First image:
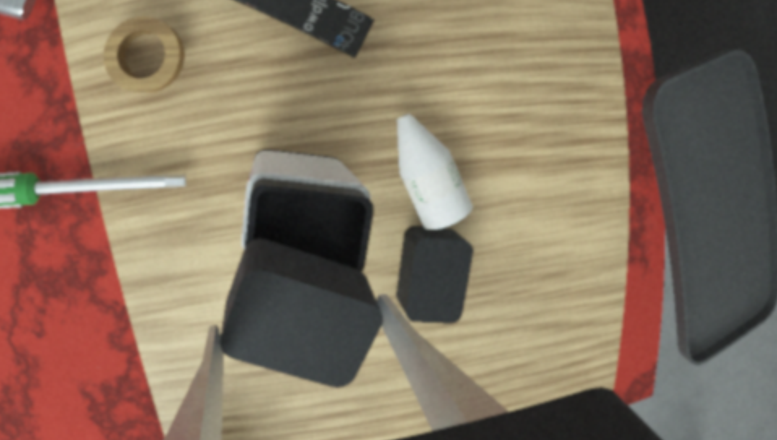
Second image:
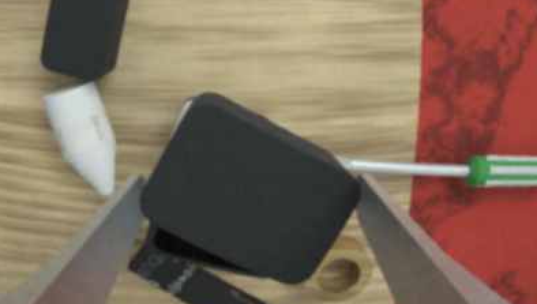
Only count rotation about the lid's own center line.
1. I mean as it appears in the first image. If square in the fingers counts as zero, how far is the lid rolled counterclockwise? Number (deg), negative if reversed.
-29.0
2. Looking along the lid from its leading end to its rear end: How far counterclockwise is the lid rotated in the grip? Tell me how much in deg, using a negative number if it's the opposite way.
29.0
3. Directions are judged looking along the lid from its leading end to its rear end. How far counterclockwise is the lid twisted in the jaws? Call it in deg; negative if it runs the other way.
29.0
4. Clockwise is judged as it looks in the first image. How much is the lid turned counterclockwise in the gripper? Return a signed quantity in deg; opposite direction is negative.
-29.0
